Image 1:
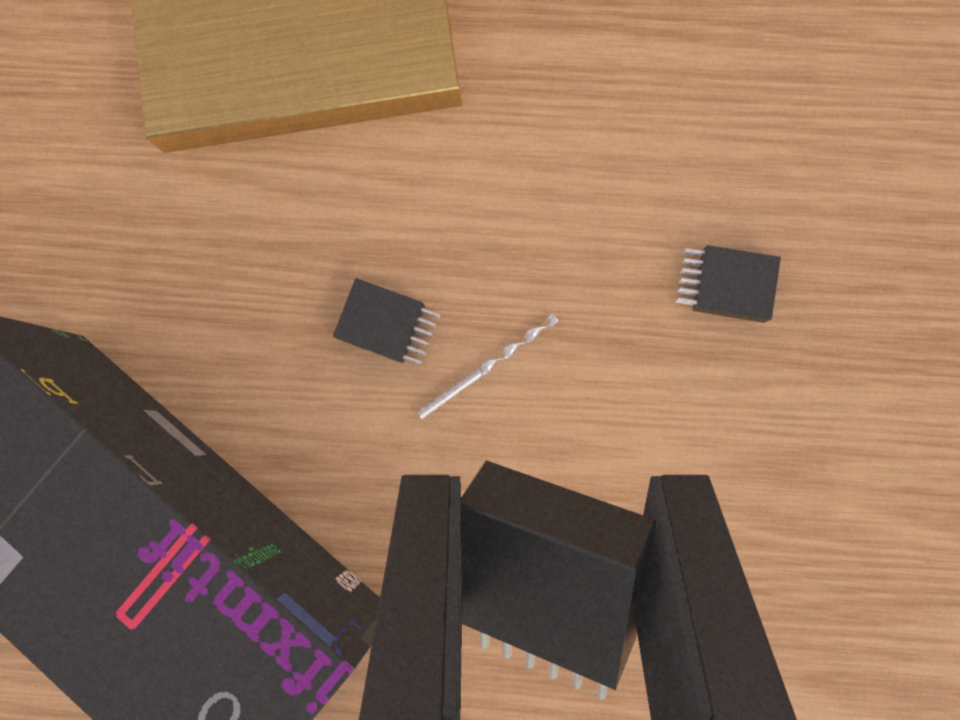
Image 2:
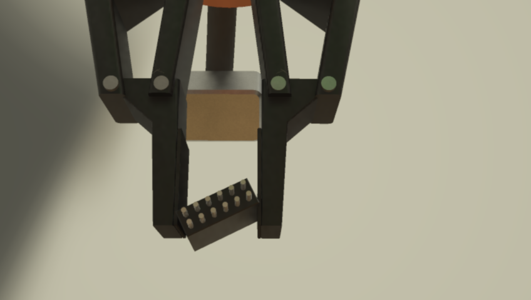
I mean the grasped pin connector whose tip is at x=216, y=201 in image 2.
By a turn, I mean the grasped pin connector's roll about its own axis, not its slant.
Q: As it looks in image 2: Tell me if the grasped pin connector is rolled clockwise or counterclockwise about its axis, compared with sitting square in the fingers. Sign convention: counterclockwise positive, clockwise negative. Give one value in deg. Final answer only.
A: +26
